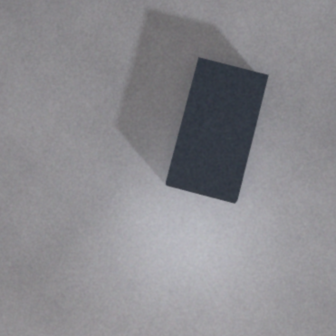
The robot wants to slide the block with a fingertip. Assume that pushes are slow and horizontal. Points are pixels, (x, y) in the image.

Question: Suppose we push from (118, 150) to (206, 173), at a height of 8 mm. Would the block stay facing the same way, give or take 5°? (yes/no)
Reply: no
